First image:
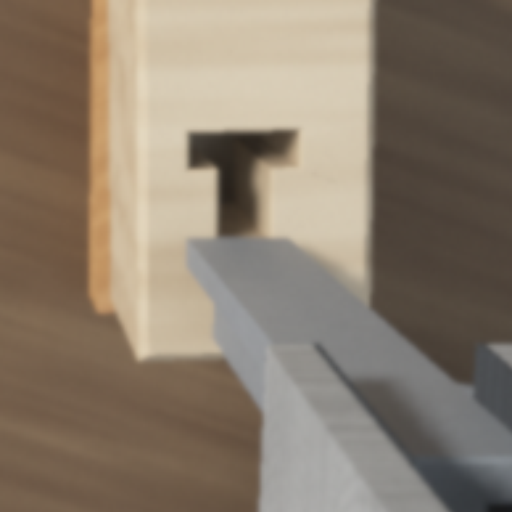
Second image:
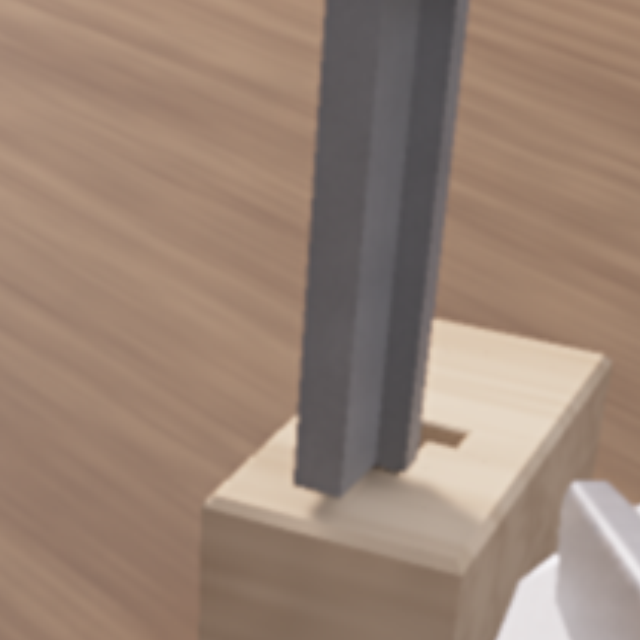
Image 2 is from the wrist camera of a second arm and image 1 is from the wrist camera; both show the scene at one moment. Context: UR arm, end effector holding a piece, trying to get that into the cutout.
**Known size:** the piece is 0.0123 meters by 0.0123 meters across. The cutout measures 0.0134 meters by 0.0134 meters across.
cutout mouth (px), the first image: (244, 187)
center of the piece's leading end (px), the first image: (235, 287)
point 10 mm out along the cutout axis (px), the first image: (262, 204)
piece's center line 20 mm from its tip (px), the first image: (273, 332)
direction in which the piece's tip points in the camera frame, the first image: [-0.01, -0.13, 0.99]
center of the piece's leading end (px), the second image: (340, 471)
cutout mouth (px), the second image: (392, 441)
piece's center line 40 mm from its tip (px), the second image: (374, 79)
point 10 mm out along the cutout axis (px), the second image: (400, 357)
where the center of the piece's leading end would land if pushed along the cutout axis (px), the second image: (339, 483)
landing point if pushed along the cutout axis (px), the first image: (233, 284)
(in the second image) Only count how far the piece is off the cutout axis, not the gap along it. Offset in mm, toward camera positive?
10.8 mm
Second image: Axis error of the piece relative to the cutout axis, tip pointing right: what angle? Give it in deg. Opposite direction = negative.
-1
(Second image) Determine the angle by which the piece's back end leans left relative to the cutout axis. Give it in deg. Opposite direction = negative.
-1
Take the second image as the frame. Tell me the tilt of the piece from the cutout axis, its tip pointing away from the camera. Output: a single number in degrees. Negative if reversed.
-1
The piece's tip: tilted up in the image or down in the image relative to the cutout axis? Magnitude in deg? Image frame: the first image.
down, 1 deg
